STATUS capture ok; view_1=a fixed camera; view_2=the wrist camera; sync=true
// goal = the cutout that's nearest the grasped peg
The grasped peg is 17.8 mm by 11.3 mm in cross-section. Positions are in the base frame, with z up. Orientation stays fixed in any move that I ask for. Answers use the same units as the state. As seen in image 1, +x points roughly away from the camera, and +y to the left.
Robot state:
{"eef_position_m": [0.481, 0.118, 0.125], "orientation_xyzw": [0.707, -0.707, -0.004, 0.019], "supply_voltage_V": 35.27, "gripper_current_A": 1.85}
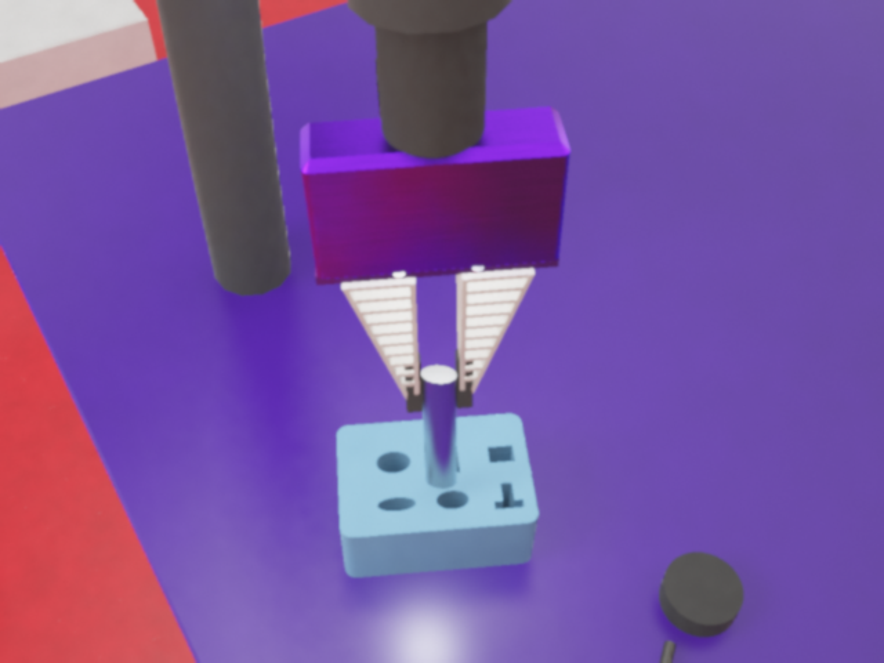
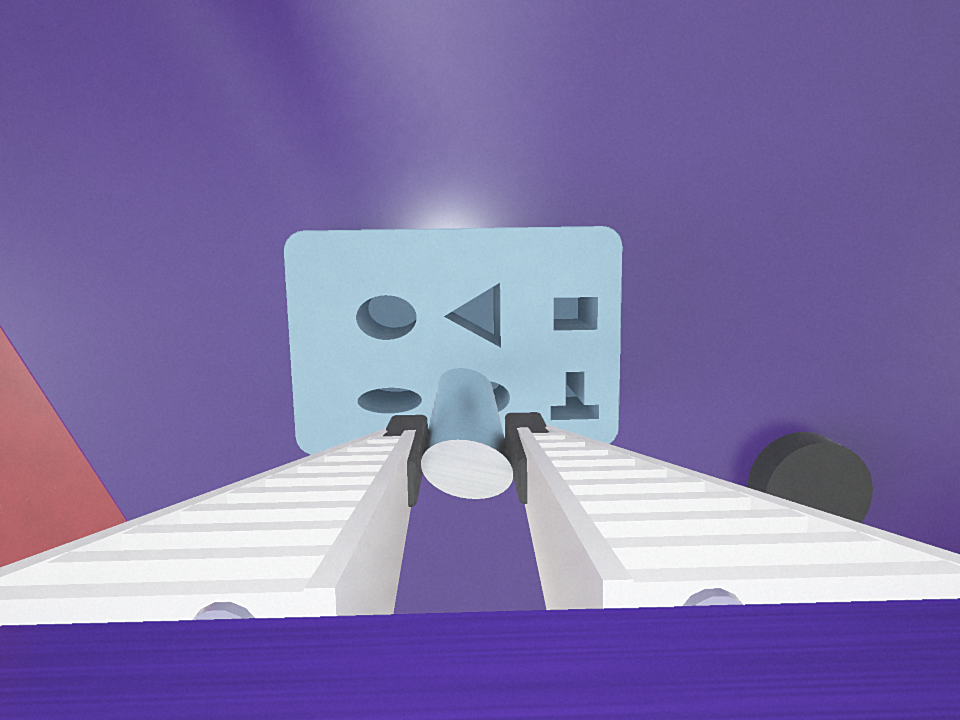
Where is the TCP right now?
[0.481, 0.118, 0.125]
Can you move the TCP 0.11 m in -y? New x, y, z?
[0.481, 0.008, 0.125]
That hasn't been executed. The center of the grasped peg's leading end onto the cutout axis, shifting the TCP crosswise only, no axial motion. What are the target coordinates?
[0.474, 0.112, 0.125]
